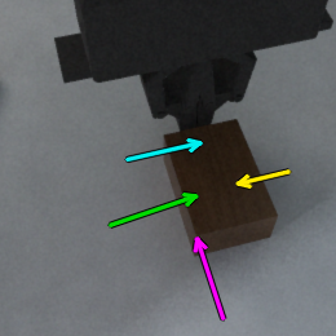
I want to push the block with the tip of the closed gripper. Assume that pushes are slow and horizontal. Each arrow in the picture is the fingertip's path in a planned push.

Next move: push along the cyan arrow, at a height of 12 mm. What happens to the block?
It slides, and turns clockwise by about 45° (seen from above).
